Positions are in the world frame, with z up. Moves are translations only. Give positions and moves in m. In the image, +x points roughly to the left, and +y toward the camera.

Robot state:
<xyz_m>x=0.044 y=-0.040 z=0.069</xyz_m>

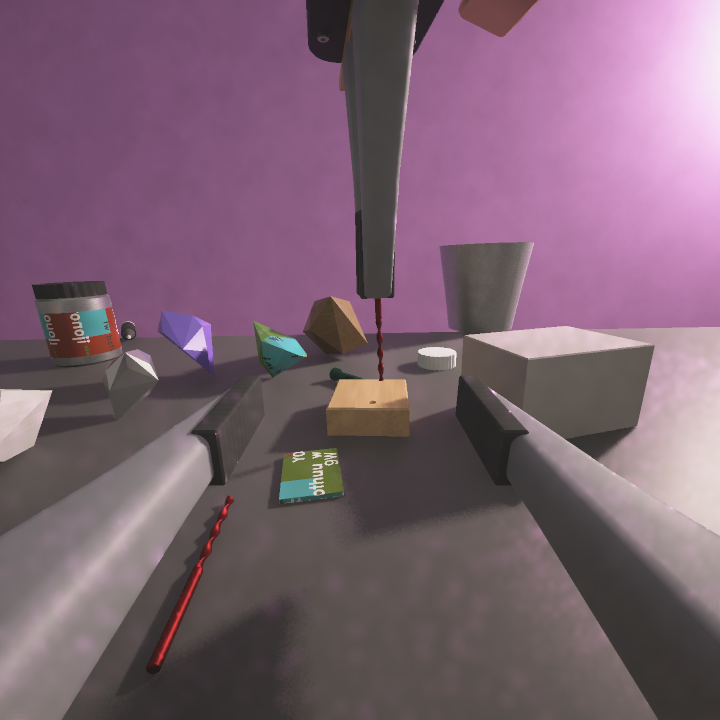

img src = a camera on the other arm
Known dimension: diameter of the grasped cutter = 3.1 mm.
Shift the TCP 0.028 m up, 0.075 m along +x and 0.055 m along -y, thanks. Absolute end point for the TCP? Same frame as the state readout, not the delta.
x=0.119 y=-0.095 z=0.097
